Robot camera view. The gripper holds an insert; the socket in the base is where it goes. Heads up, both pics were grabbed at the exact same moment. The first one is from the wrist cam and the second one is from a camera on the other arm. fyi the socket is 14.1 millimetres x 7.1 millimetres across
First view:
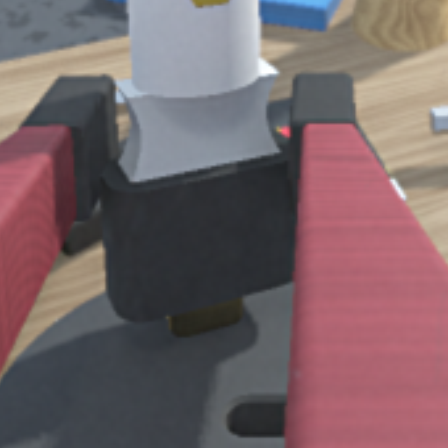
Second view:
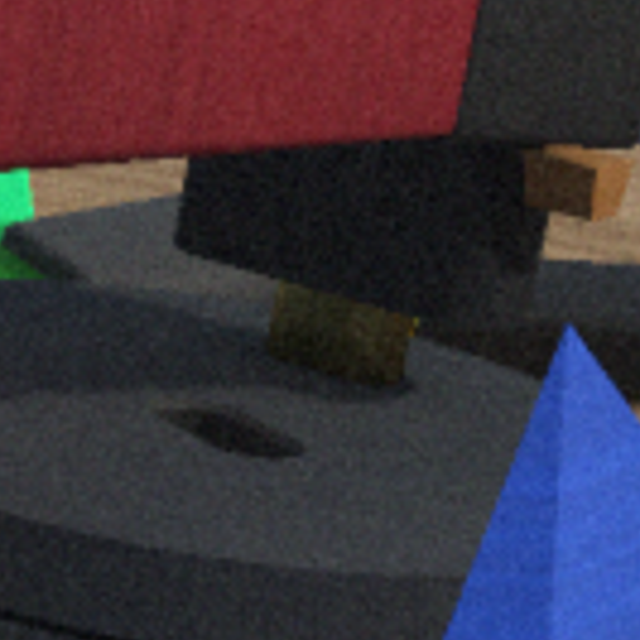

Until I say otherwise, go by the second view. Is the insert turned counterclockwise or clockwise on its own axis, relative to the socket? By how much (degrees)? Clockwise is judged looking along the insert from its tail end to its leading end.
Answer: Counterclockwise, 26 degrees

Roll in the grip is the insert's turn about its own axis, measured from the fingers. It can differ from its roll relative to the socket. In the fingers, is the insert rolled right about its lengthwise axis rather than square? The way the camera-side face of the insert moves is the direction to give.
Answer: Yes

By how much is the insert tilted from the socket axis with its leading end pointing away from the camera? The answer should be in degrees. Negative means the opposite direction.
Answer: -2

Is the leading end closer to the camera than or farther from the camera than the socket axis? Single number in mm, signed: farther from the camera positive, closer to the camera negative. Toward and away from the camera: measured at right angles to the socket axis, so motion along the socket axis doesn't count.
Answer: 22.4
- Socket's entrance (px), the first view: (275, 415)
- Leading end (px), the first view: (206, 322)
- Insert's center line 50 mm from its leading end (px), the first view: (195, 25)
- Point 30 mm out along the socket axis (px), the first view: (273, 224)
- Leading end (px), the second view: (332, 368)
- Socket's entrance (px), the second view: (225, 427)
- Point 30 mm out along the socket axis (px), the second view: (285, 53)
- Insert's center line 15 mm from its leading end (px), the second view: (365, 196)
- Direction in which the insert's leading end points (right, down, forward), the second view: [-0.18, 0.95, 0.24]
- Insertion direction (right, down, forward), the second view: [-0.16, 0.95, 0.28]
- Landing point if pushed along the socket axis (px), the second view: (332, 371)
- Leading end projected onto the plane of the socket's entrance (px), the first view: (206, 323)
